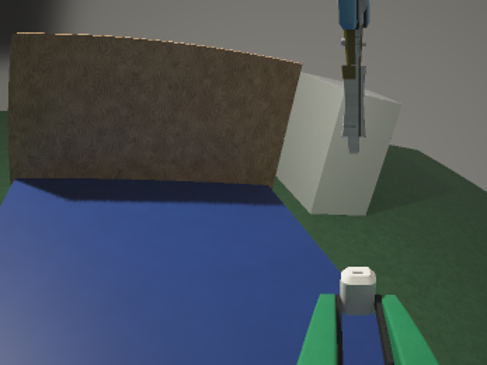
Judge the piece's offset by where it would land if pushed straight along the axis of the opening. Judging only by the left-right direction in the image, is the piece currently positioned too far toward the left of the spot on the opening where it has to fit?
Yes
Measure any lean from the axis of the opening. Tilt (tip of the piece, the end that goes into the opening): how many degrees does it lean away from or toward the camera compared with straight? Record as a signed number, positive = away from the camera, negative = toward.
-11°
